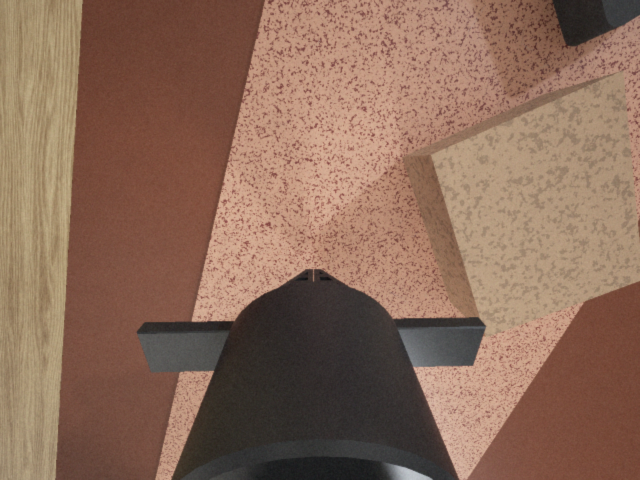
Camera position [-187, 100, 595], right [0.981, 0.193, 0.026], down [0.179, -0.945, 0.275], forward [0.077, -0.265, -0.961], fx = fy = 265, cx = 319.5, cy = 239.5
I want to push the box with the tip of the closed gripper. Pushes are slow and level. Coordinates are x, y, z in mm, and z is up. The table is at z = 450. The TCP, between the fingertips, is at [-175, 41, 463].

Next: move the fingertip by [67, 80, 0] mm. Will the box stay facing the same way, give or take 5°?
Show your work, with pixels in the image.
The push goes from [313, 280] to [481, 153].
In the image, it goes mostly right.
The center of mass is at [515, 214]. Projected to the push's height, it's at [507, 212].
The push's line passes above the center of mass.
Pushing right, above the center of mass, turns it clockwise.
Answer: No

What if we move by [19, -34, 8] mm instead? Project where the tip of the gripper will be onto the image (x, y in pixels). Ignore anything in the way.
[336, 347]

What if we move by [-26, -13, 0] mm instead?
[262, 292]
